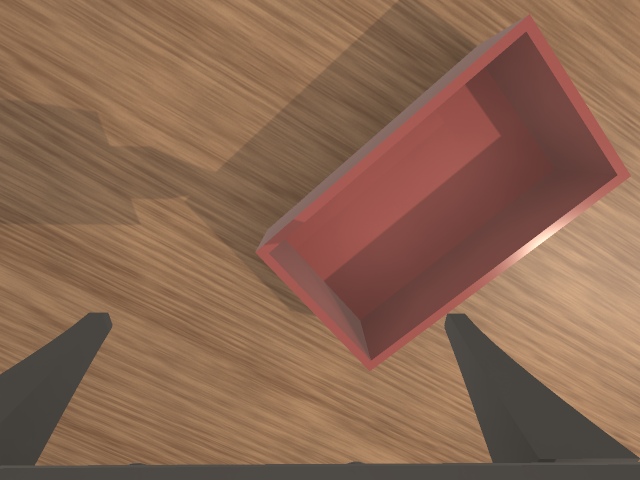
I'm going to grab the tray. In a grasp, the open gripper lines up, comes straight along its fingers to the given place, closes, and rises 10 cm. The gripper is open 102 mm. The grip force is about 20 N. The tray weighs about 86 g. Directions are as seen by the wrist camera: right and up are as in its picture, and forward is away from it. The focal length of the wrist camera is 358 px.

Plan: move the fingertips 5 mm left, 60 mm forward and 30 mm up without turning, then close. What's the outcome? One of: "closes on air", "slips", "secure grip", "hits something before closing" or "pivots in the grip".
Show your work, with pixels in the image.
Open fingertips: (173, 226) and (390, 228)
Their height above the table: 22 mm
Way in: clear.
The fingers overlap it by 22 mm from their tips.
Width at the pads: 15 mm
Once gripped, the pads press on it about 20° from head-on.
Weight: about 86 g
Center of mass: (421, 204)
The pads can hold that.
Answer: secure grip

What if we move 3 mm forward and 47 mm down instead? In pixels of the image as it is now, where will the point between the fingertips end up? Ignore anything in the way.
(280, 468)

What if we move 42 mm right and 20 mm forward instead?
(403, 306)
